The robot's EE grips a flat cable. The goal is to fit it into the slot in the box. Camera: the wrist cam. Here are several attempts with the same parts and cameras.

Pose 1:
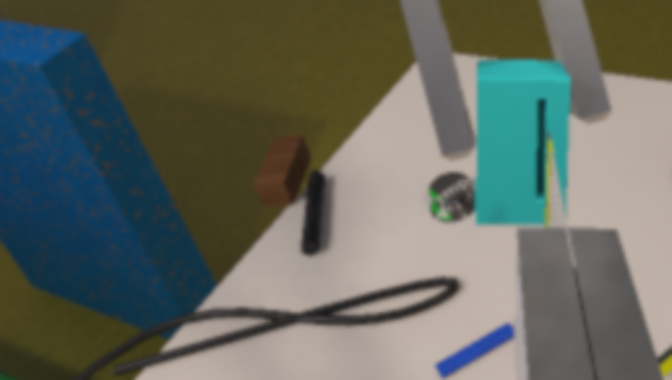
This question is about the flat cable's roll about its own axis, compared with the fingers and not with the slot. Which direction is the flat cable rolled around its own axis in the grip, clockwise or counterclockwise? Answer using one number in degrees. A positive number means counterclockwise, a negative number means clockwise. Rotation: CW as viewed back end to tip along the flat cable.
0
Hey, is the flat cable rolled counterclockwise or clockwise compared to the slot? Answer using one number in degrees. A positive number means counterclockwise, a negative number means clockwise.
0

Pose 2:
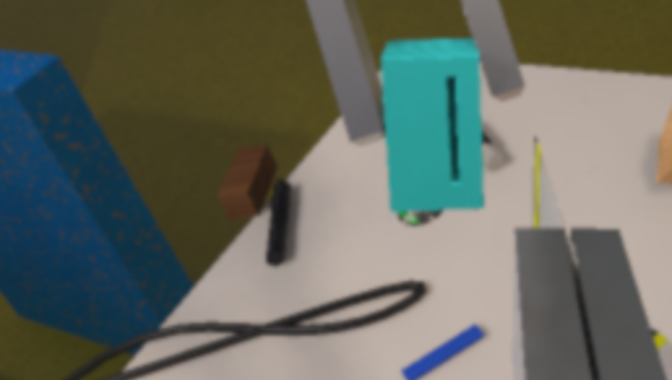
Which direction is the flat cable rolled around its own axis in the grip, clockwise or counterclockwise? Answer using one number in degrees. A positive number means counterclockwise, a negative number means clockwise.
0
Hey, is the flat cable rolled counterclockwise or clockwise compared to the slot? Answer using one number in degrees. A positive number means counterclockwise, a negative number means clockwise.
-2

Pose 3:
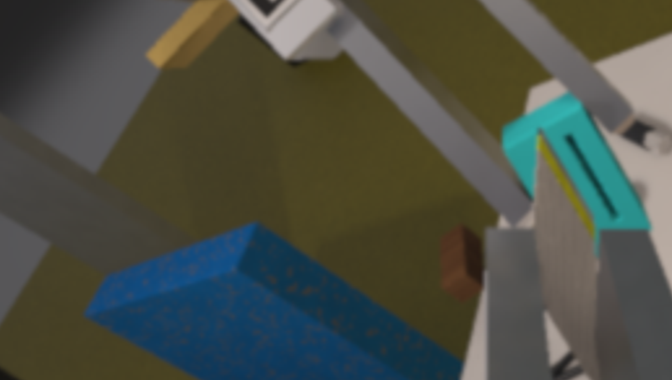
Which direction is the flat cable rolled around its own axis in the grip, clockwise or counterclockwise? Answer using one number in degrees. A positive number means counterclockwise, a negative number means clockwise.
31
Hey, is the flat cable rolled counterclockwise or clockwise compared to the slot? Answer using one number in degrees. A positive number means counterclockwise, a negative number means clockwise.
0
